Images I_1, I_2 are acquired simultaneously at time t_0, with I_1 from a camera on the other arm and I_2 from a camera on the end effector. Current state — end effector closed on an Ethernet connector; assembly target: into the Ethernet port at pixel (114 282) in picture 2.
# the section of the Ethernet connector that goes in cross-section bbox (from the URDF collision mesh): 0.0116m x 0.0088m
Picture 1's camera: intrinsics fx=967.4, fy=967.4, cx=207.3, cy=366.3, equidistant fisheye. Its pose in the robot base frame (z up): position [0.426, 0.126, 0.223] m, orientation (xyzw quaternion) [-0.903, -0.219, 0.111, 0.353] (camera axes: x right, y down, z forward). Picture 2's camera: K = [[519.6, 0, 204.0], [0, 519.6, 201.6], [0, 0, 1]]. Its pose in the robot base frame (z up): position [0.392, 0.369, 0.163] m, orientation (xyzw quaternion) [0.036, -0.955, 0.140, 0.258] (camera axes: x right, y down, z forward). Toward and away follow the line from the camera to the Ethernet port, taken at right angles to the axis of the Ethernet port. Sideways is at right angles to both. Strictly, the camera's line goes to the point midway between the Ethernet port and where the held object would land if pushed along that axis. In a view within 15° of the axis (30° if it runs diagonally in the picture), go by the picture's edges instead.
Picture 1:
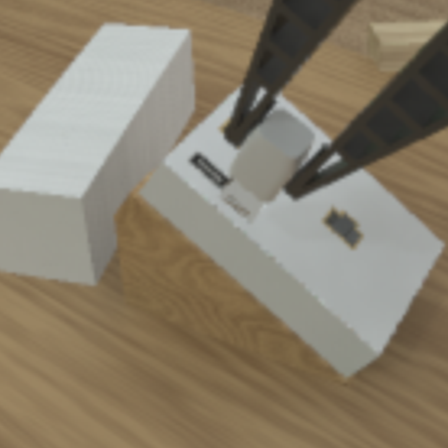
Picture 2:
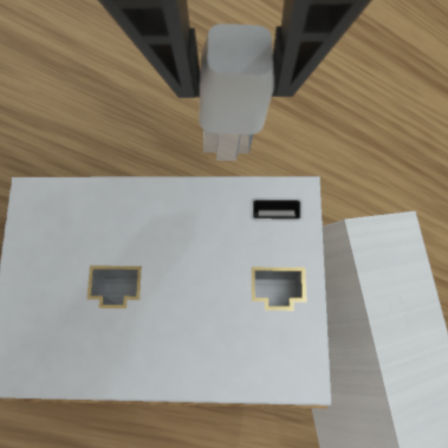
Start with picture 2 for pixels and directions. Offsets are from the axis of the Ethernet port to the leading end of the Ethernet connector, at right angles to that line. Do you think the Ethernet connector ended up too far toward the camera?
No
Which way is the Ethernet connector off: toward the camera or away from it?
Away from the camera, 18.9 mm.
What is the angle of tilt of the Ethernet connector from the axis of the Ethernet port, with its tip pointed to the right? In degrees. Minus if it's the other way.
-8
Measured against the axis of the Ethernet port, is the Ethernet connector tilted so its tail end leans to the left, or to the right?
Right
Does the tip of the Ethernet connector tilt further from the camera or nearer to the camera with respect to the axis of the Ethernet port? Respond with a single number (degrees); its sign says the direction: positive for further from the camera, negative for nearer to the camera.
-4
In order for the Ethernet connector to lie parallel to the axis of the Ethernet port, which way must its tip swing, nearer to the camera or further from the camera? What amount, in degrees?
Further, 4 deg
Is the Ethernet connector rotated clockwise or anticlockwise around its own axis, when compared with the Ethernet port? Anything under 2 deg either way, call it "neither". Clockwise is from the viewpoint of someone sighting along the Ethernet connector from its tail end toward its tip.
neither
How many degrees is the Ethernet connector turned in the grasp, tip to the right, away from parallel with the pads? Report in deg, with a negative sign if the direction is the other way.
-5
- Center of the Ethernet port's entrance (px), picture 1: (343, 228)
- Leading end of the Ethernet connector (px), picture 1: (240, 203)
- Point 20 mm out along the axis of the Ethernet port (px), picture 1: (379, 195)
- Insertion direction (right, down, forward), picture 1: [-0.44, 0.39, 0.81]
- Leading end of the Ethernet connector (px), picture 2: (226, 142)
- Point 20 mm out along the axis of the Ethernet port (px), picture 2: (94, 269)
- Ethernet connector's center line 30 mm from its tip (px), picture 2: (237, 65)
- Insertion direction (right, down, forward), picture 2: [0.06, 0.30, 0.95]
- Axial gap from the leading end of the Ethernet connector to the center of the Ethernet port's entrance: 12.7 mm
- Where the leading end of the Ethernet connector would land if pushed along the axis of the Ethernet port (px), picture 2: (226, 160)
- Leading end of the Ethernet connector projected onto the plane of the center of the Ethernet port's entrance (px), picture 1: (220, 226)
